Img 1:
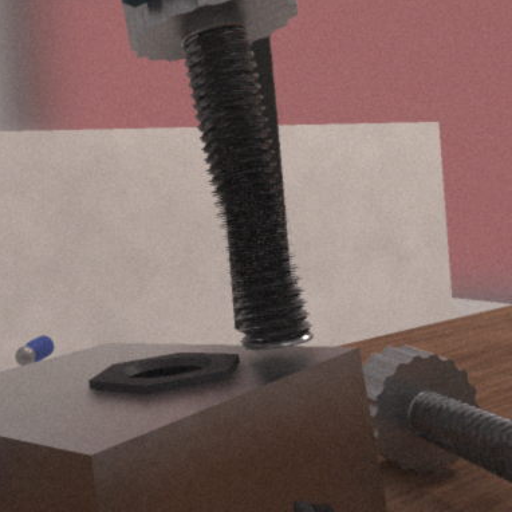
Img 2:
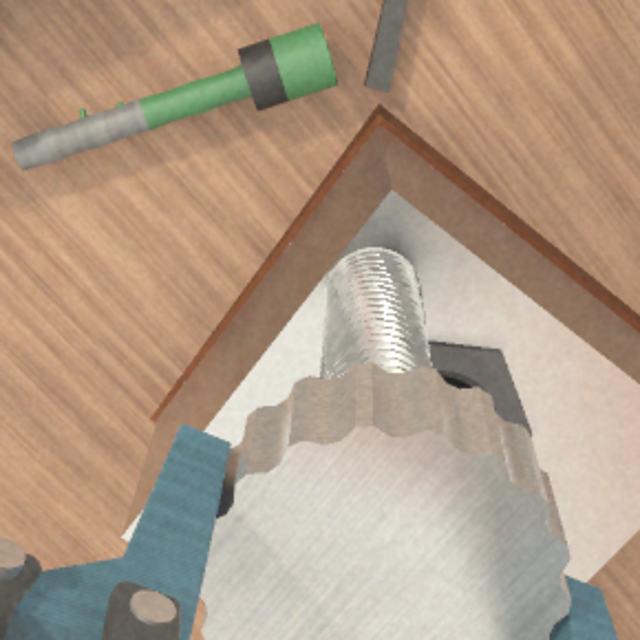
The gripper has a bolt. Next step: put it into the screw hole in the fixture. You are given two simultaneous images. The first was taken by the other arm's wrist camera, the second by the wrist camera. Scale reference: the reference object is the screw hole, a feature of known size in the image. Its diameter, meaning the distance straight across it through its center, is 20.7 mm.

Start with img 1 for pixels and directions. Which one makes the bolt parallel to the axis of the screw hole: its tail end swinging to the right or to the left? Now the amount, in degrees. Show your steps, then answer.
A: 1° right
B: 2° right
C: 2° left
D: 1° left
Tip at [277, 343]
50 mm back along its center line: [240, 165]
If it were straight, that would be at [248, 163]
The difference has a component of 7.4 px to the left
At about 3.65 px/mm, that's 7.4 / 3.65 = 2.0 mm
Its tail end leans asin(2.0 / 50) = 2° that way, so its tip points to the right
=> B
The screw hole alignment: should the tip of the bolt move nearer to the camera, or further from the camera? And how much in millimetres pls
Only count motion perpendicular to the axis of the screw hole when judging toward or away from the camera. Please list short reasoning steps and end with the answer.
Img 1: tip at [277, 343], screw hole at [165, 366]
Img 2: tip at [373, 292], screw hole at [440, 424]
Let g be the gap along the axis, d the offset away from img 1's camera, and s the offset to the right in img 1
s ≈ 30.3 mm
In img 1 it looks 2.5 mm out along the axis: 0.98 g + 0.18 d - 0.01 s = 2.5
In img 2 it looks -8.1 mm across the axis (right is positive): -0.99 d + 0.17 s = -8.1
Solving: g = 0.4 mm, d = 13.4 mm
=> 13.4 mm nearer
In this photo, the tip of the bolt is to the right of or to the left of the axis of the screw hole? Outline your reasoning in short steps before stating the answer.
Tip at [277, 343], screw hole at [165, 366]
Gap along the axis ≈ 0.6 mm
Pushed straight in, it lands at [278, 345]
Its miss has a component of 115.2 px to the right
Scale that way ≈ 3.8 px/mm
Offset = 115.2 / 3.8 = 30.3 mm
=> right
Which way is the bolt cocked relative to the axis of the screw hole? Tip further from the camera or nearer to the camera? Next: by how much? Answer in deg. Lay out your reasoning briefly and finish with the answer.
If it were straight, the bolt would be seen about 81° from end-on
It's seen about 82° from end-on
Its tail end leans 82 - 81 = 1° further from the camera, so its tip points nearer to the camera
=> 1° nearer
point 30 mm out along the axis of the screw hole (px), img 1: [148, 252]
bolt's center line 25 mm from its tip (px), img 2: [375, 340]
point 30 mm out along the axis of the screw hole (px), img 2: [452, 488]
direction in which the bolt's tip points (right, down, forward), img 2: [-0.01, -0.52, 0.85]
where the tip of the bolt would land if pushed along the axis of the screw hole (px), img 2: [373, 291]
